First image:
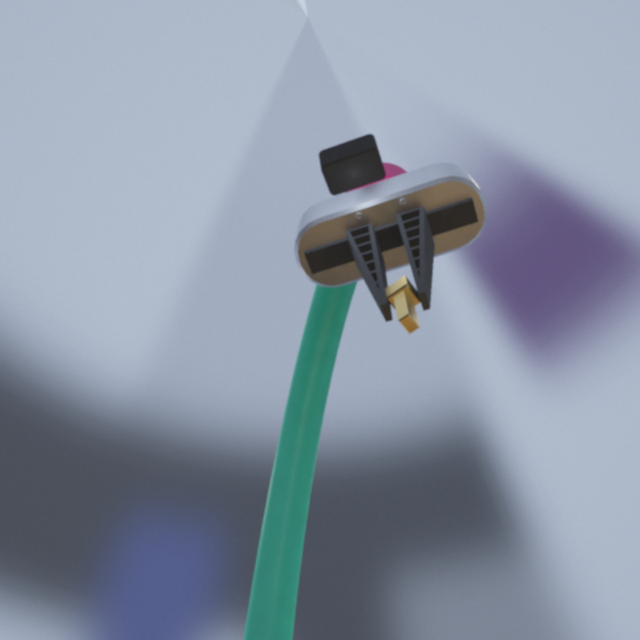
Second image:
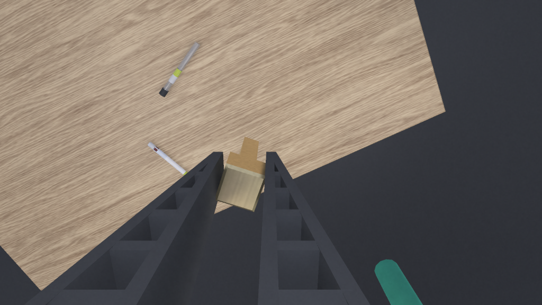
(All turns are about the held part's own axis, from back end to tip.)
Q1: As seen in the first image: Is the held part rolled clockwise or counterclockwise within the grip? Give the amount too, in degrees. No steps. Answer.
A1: 19° counterclockwise
